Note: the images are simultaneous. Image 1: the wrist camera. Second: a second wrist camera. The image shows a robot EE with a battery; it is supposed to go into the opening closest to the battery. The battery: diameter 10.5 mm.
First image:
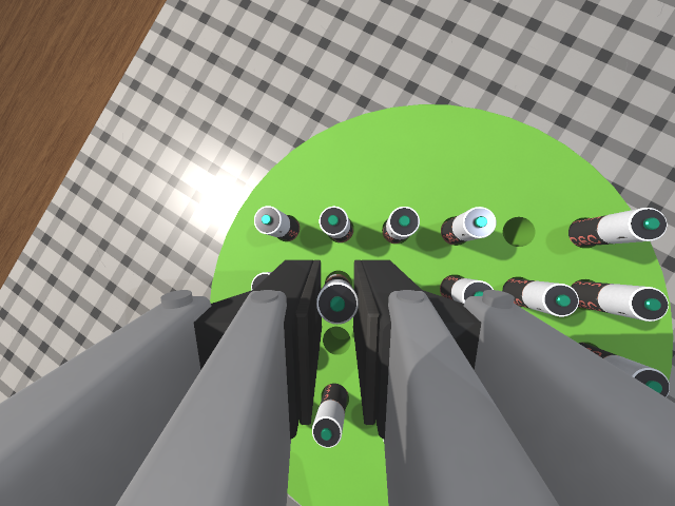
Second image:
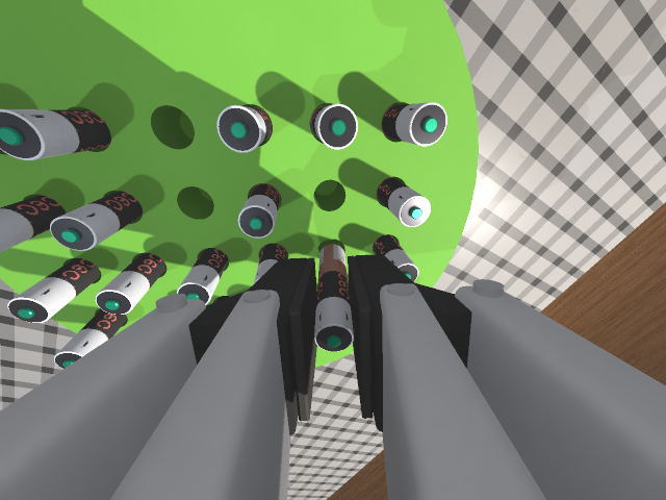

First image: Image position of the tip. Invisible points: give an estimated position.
(337, 286)
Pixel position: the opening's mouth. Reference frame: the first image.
(338, 284)
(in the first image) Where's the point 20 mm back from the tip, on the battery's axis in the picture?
(337, 291)
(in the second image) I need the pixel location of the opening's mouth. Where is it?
(331, 251)
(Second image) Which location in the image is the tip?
(332, 254)
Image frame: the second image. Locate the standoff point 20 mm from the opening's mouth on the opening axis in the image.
(338, 278)
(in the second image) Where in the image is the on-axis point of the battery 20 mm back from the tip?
(332, 283)
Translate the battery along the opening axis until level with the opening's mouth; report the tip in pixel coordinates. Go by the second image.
(331, 250)
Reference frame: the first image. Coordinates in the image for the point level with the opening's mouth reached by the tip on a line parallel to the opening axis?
(338, 285)
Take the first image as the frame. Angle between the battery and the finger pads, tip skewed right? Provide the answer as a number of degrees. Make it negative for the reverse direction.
0
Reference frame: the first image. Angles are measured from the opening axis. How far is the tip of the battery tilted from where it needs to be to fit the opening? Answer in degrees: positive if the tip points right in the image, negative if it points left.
-7°
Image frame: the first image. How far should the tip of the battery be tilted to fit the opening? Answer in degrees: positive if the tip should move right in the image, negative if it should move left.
+7°
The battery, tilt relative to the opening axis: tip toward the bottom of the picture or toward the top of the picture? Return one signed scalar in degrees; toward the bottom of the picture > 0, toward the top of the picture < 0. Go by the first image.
0
